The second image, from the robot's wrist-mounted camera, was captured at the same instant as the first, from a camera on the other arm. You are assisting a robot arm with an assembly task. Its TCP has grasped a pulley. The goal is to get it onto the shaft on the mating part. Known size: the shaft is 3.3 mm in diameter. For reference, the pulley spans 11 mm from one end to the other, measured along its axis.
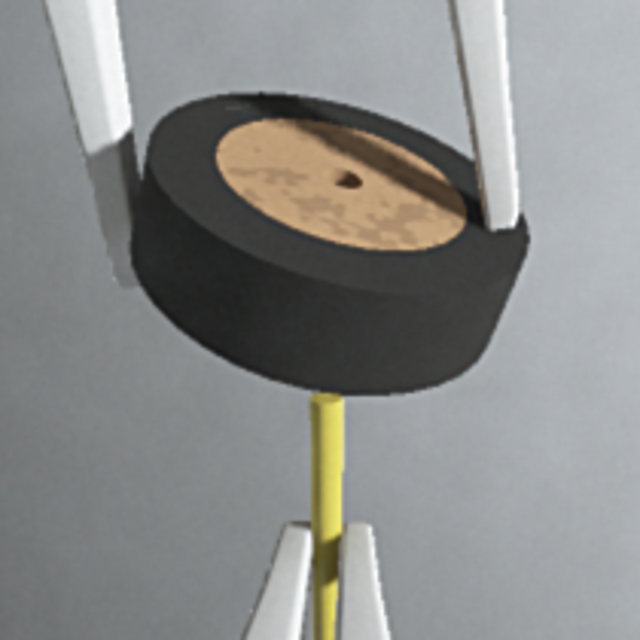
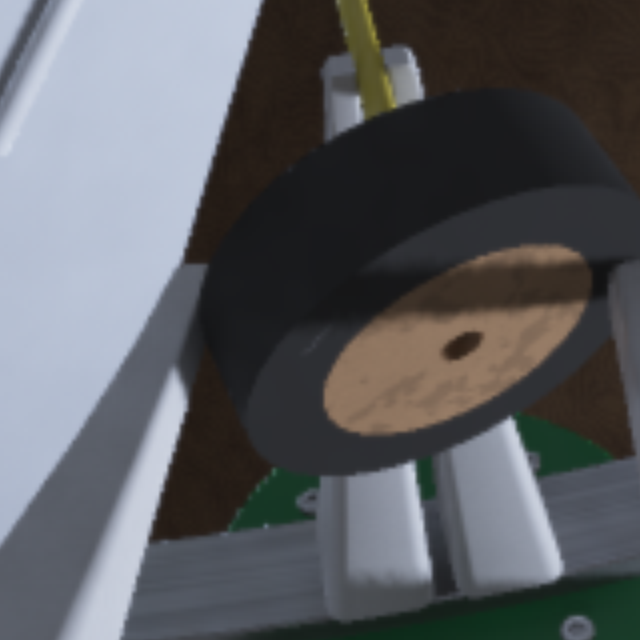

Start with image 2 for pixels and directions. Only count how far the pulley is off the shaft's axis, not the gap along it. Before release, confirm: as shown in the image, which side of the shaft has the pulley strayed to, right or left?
Left
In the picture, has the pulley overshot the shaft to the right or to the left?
It has overshot to the left.
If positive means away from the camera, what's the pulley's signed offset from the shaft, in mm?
-1.6 mm
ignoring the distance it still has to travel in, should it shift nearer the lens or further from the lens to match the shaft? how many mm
further from the lens, 1.6 mm
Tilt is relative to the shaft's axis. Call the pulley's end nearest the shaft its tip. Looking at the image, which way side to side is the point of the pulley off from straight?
Left
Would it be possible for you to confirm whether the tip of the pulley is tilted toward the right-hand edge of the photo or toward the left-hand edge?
It is tilted toward the left-hand edge.
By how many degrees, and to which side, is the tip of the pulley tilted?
13.8° to the left
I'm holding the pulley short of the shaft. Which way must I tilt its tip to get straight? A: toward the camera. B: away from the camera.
B
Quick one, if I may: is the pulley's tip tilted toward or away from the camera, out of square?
Toward
